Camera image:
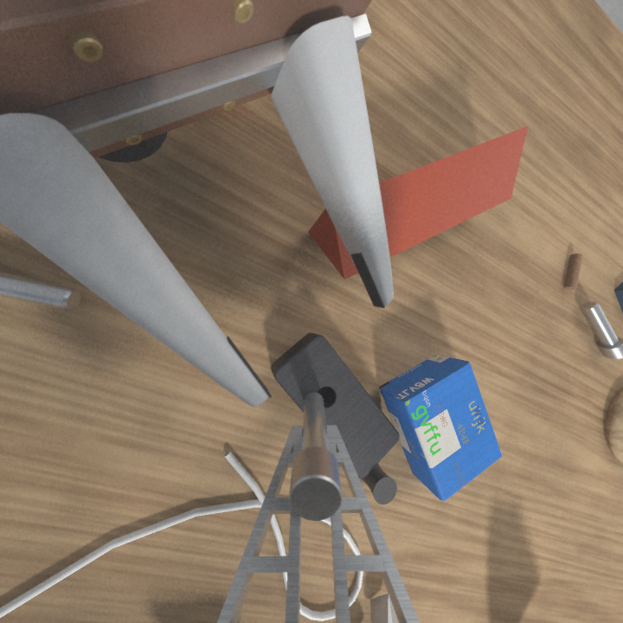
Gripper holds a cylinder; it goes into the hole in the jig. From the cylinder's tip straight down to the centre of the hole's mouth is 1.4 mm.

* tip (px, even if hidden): (313, 400)
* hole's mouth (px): (326, 397)
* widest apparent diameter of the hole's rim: 22 px
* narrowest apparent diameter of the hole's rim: 19 px
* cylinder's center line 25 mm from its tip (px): (314, 433)
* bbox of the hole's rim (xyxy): [316, 386, 336, 407]
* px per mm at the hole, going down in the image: 1.9
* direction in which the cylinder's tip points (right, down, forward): [0.00, -0.17, 0.99]
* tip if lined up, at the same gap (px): (327, 398)
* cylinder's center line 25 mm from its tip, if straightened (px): (330, 421)
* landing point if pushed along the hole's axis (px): (313, 399)
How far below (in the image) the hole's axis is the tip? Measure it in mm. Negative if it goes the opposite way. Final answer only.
+0.4
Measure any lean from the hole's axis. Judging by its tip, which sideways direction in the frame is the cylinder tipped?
Right
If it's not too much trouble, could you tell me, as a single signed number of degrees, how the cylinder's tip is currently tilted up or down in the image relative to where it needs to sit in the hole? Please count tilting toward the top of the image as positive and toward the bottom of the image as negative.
+10°
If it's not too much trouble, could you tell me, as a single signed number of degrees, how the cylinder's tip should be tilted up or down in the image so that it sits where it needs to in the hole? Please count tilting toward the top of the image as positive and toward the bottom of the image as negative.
-10°
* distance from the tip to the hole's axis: 7.1 mm
